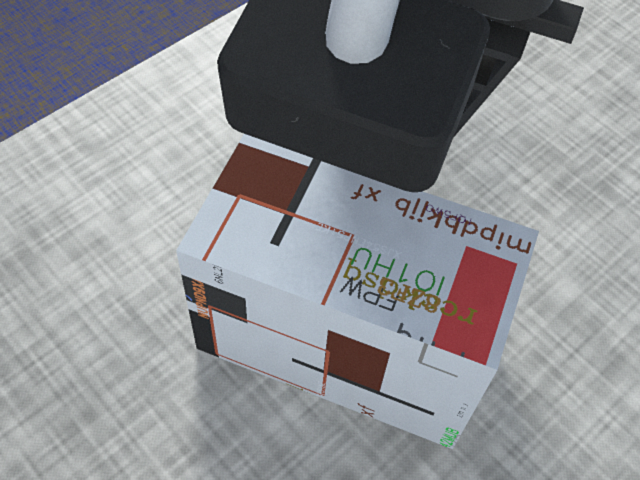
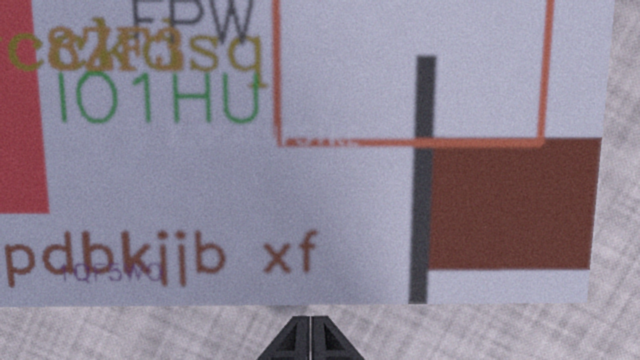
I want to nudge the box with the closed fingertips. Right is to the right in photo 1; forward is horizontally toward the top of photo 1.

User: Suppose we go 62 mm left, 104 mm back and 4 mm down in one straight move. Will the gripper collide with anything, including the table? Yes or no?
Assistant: Yes
